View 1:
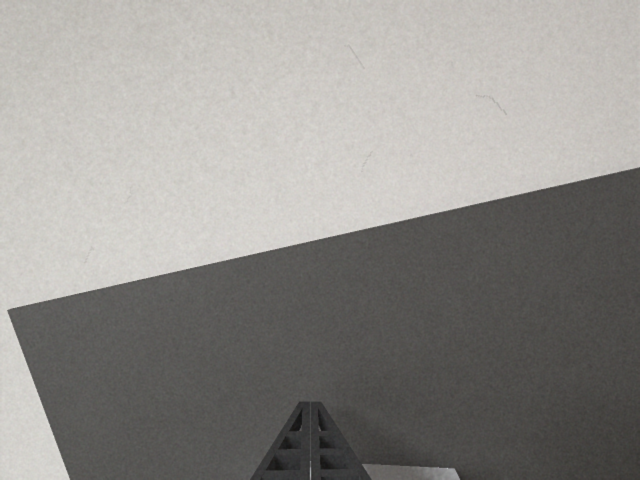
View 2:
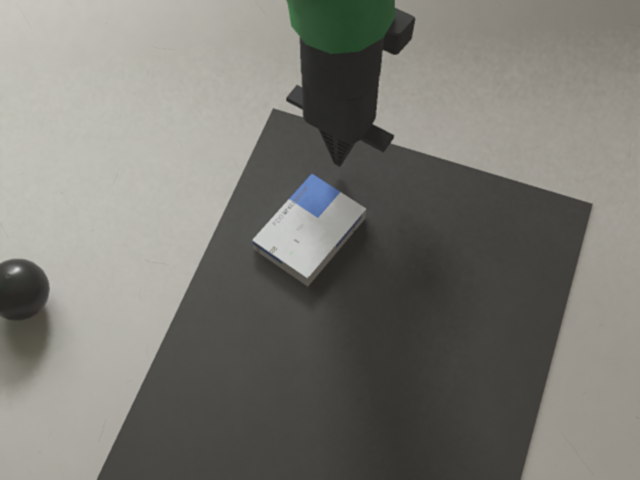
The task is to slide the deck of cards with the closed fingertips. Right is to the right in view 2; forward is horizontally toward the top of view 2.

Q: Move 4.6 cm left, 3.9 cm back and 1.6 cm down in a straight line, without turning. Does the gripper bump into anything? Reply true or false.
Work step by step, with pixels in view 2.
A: Path of the gripper's tip: (338, 163) to (287, 210)
Height above the table: 1.1 cm to -0.5 cm
After 2.4 cm, a finger hits the deck of cards at (311, 173).
Answer: true
